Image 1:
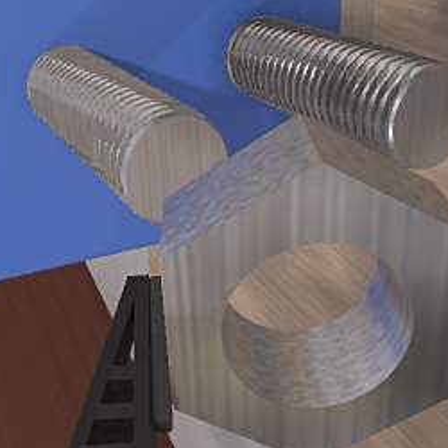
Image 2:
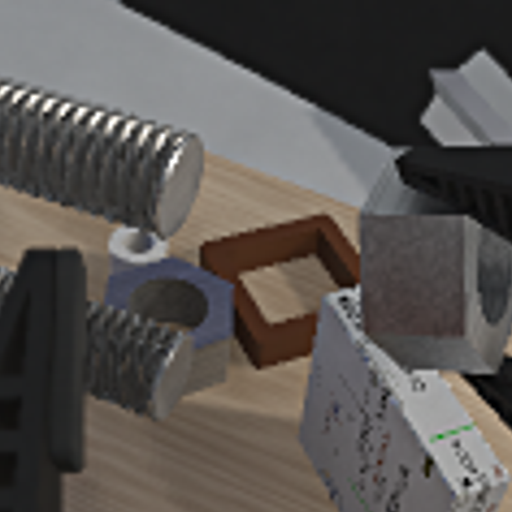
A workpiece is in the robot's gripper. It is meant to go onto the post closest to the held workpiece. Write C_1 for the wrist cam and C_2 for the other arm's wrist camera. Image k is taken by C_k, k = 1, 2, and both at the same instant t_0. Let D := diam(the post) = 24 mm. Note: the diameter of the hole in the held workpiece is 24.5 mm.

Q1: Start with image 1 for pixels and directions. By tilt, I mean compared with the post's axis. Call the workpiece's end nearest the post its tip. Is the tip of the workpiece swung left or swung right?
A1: It's swung right.
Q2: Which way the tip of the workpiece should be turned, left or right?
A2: It should be turned to the left.
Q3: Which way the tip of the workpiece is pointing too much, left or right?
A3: It points too much to the right.
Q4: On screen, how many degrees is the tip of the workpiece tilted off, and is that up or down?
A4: 2°, up
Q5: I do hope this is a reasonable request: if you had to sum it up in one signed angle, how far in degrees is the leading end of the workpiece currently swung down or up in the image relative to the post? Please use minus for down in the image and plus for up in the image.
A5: +2°
